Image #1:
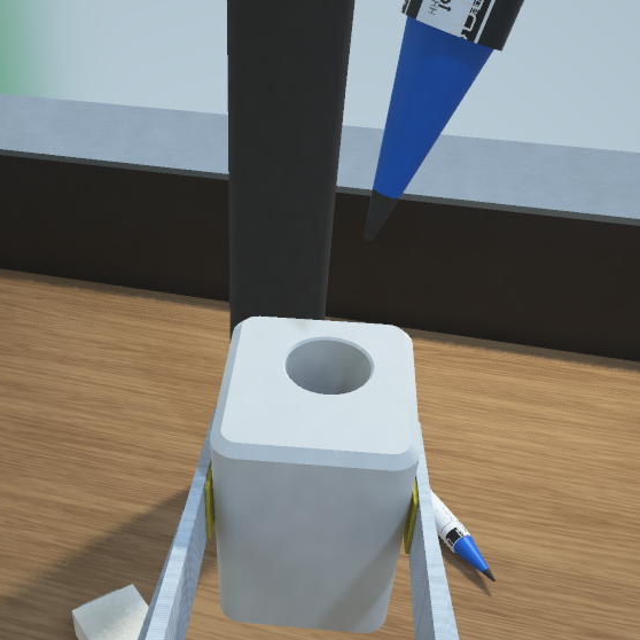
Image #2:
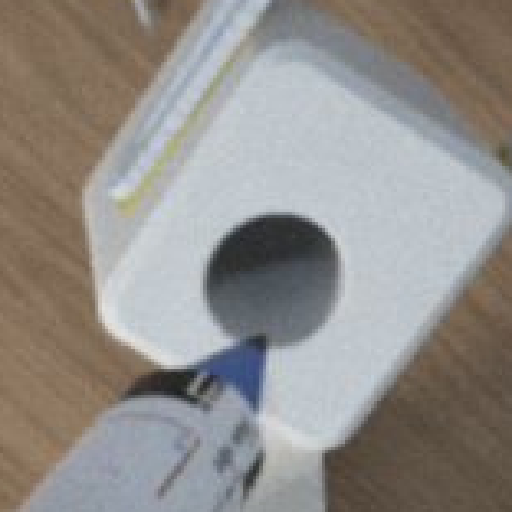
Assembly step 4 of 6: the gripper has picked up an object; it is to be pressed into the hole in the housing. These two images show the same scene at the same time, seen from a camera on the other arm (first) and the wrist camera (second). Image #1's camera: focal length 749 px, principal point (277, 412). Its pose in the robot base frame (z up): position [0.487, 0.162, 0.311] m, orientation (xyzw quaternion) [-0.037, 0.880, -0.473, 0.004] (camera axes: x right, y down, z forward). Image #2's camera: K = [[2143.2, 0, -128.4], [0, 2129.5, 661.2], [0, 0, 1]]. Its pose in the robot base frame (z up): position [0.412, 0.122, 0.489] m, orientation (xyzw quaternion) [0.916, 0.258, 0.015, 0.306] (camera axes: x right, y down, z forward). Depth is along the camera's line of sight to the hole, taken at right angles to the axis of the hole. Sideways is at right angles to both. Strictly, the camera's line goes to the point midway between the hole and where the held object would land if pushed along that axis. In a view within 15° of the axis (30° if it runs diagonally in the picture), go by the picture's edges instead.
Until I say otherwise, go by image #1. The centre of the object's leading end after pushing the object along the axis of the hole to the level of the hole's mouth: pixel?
(354, 362)
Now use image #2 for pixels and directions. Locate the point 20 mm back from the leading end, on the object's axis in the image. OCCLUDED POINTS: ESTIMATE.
(218, 397)
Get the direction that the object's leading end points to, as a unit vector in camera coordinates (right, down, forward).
[0.38, -0.43, 0.82]
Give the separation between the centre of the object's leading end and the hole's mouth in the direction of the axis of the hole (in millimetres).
28.2
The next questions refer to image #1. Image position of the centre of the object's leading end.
(367, 238)
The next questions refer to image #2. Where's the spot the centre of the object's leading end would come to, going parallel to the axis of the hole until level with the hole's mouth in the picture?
(236, 270)
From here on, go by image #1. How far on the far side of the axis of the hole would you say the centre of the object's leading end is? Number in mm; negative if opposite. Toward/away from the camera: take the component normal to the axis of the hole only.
1.5
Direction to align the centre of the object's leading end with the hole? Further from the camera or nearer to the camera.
Nearer
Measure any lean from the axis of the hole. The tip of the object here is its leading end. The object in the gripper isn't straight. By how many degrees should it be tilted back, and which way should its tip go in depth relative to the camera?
11°, tip away from the camera
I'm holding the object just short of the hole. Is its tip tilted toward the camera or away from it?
Toward the camera.
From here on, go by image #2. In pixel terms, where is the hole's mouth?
(276, 282)
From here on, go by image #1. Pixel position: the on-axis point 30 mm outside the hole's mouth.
(339, 231)
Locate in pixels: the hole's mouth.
(328, 364)
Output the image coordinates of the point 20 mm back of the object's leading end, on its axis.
(412, 126)
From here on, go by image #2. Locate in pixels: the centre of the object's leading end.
(260, 340)
